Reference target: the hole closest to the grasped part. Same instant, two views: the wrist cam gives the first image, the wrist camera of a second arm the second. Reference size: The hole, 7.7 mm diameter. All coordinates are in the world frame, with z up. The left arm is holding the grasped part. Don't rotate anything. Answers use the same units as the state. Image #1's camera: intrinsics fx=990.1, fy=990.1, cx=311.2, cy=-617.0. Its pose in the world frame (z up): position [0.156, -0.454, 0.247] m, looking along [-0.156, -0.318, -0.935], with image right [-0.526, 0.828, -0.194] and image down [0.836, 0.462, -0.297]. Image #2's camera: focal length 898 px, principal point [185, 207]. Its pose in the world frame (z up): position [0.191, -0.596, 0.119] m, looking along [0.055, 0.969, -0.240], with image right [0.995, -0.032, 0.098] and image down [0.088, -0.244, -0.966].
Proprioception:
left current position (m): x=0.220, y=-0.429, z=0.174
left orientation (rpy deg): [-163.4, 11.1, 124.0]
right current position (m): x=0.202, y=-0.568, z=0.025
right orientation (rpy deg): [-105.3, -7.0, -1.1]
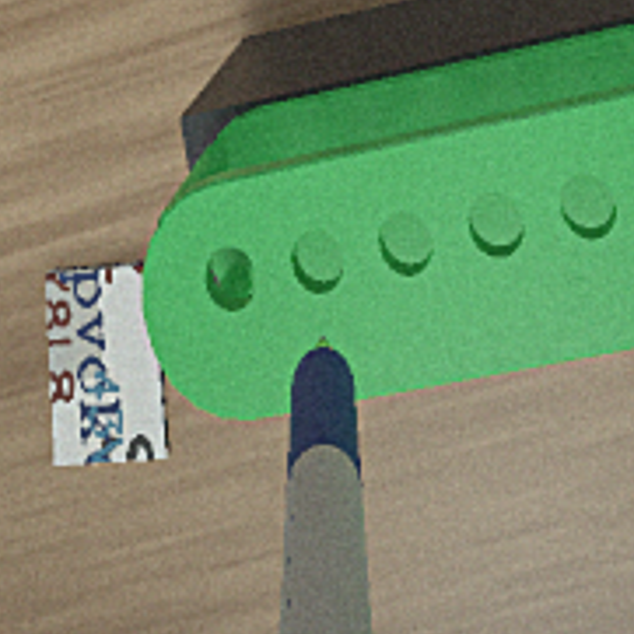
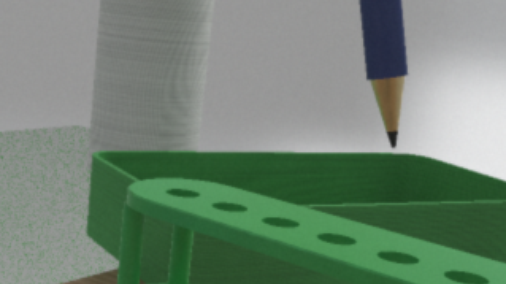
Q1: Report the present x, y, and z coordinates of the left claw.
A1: x=0.220, y=-0.429, z=0.174
